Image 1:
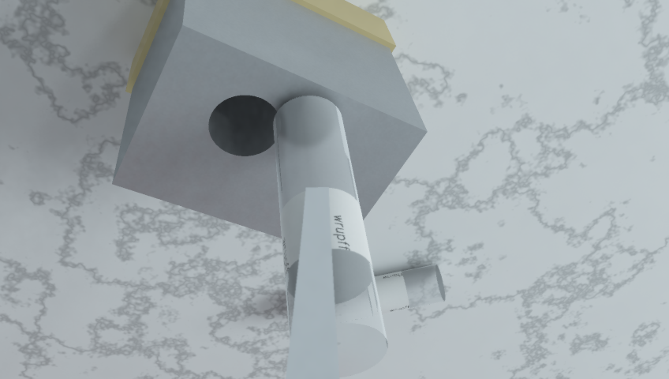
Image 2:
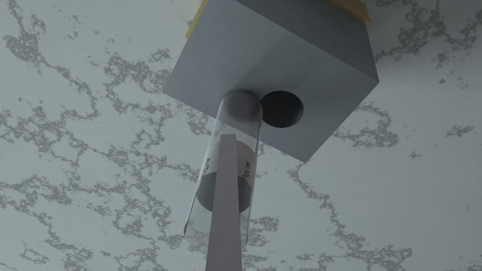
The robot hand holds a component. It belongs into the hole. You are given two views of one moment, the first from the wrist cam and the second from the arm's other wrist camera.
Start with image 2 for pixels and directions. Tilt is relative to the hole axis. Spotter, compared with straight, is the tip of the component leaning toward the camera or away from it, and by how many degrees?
Away from the camera, 6°
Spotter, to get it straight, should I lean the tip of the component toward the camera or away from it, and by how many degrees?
Toward the camera, 6°
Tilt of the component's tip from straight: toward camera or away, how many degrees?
Away, 6°
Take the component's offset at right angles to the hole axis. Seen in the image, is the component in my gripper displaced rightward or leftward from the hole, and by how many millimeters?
Leftward, 17.5 mm
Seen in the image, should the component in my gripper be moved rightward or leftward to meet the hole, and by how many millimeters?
Rightward, 17.5 mm
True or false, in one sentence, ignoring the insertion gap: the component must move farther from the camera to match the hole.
False, it must not move farther from the camera.
